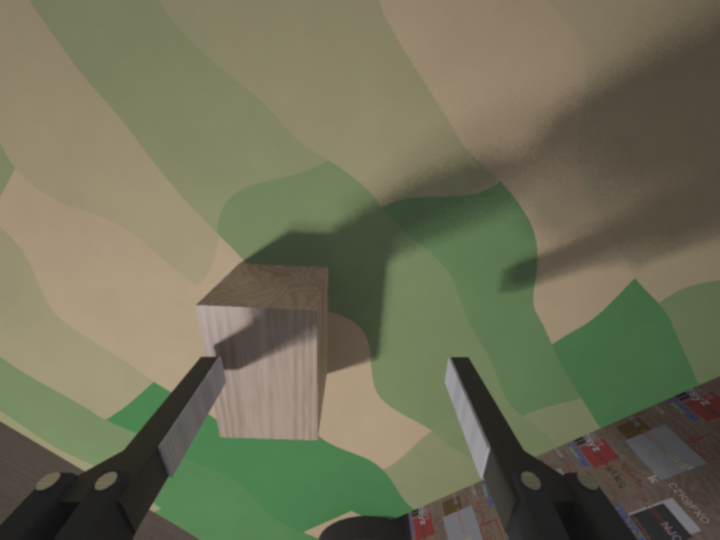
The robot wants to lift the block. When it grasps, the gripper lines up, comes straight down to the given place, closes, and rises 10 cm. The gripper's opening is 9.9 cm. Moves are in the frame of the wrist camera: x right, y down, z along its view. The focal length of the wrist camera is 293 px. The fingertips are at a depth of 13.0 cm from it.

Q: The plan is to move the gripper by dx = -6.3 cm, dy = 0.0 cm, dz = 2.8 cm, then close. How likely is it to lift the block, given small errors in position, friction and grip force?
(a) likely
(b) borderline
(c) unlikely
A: c

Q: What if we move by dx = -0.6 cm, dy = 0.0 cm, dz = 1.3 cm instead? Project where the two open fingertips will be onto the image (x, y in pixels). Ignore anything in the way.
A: (222, 360) and (425, 360)

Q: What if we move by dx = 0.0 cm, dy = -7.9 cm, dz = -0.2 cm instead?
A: (221, 190) and (447, 191)

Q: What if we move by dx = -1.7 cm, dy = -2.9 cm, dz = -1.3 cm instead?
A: (167, 308) and (414, 309)

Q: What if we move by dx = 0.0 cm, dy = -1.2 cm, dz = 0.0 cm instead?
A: (223, 342) and (446, 343)
